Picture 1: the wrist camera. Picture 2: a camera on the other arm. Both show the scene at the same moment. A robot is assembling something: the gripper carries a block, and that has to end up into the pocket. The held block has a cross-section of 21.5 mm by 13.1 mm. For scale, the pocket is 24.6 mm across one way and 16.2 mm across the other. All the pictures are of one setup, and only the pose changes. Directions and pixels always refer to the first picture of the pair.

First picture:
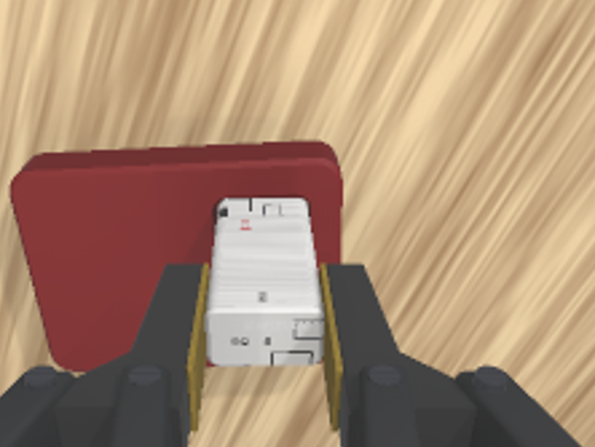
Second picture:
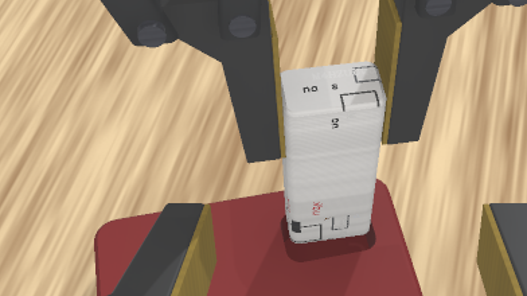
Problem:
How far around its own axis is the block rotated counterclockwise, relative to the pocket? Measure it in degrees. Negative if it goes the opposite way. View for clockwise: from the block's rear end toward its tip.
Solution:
-2

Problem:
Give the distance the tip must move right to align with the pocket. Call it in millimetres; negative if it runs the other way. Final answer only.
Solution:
-0.1

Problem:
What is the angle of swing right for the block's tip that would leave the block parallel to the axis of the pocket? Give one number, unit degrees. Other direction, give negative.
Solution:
0

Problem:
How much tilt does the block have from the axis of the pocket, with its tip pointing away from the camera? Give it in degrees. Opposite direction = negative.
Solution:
0
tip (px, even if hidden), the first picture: (262, 221)
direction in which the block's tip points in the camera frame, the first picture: [0.01, -0.53, 0.85]

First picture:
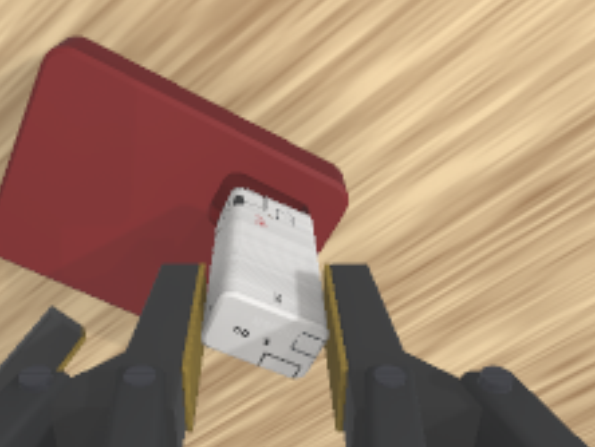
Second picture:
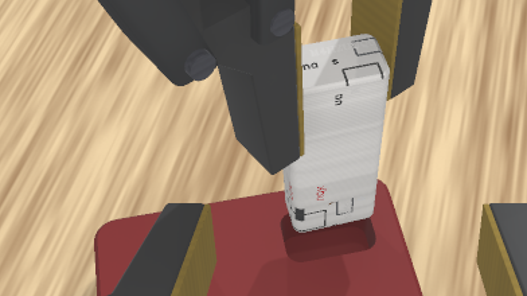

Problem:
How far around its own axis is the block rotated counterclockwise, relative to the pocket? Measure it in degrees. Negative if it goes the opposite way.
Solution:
3

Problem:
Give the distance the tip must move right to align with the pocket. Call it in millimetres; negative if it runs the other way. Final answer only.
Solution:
-1.5

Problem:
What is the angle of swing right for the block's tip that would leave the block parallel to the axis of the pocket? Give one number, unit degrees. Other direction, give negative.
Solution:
0

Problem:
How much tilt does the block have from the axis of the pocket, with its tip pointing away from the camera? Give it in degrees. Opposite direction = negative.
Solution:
0
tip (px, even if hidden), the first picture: (264, 222)
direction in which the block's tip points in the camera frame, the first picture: [0.02, -0.52, 0.85]
